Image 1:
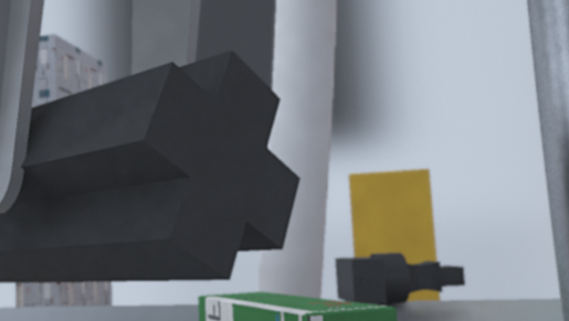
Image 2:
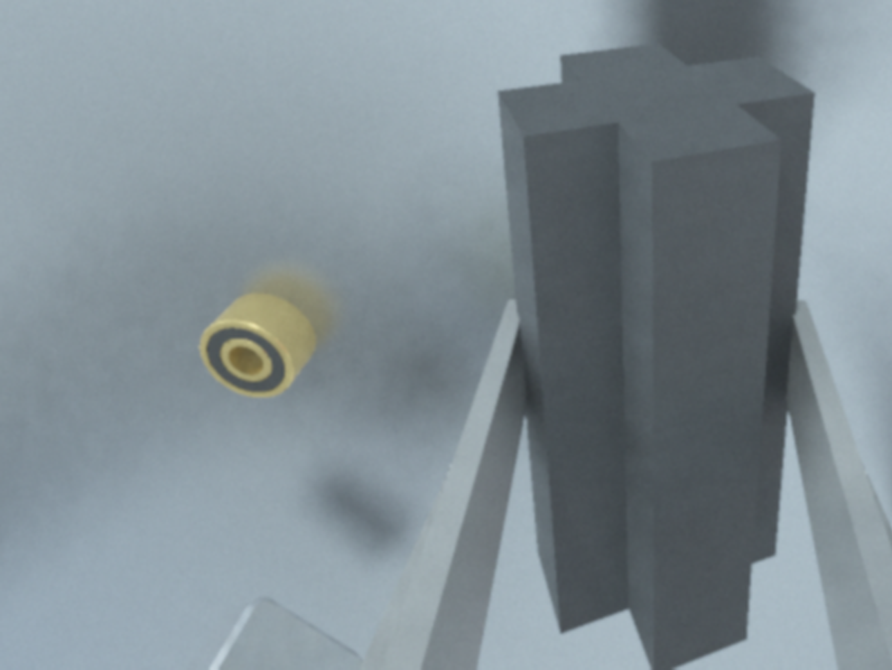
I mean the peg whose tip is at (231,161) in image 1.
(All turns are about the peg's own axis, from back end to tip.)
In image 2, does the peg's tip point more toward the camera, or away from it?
away

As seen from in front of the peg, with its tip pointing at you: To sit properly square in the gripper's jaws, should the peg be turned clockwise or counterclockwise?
counterclockwise
